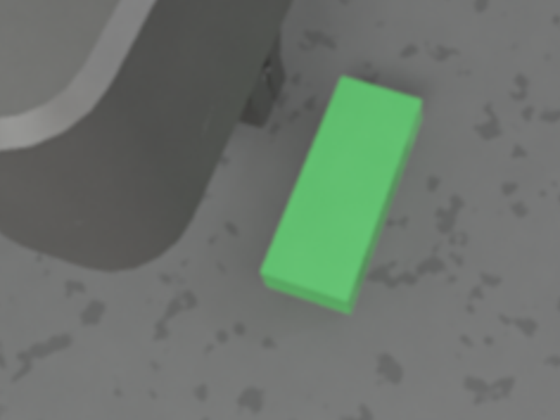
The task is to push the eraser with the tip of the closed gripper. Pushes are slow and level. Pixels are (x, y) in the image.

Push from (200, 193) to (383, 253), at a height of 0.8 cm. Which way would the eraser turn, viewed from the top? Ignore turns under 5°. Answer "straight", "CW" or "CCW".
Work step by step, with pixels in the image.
In the image, it goes mostly right.
The center of mass is at (346, 191).
The push's line passes below the center of mass.
Pushing right, below the center of mass, turns it counterclockwise.
Answer: CCW
